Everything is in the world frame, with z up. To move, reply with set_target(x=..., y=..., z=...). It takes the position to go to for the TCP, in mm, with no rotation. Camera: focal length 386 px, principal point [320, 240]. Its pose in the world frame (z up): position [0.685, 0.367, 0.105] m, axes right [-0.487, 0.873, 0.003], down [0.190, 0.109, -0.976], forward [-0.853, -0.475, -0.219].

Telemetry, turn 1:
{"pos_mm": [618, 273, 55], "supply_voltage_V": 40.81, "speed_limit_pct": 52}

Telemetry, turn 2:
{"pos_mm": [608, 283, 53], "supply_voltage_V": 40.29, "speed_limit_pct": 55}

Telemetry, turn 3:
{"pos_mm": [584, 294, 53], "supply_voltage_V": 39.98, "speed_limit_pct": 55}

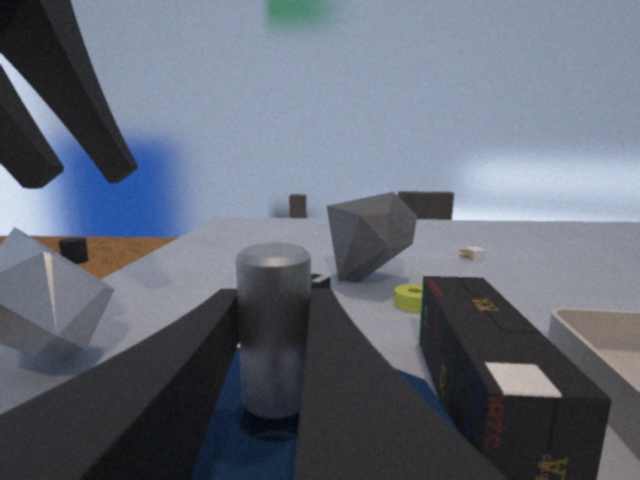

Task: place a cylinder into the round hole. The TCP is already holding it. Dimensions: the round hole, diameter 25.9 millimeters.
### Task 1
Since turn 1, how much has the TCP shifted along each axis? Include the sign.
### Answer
[-34, 21, -2]
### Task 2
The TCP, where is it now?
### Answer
[584, 294, 53]
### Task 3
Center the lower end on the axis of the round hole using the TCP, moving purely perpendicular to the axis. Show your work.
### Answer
Now at [584, 294, 53]
Move by [0, 1, 0]
x: 584 + 0 = 584
y: 294 + 1 = 295
z: 53 + 0 = 53
Answer: set_target(x=584, y=295, z=53)
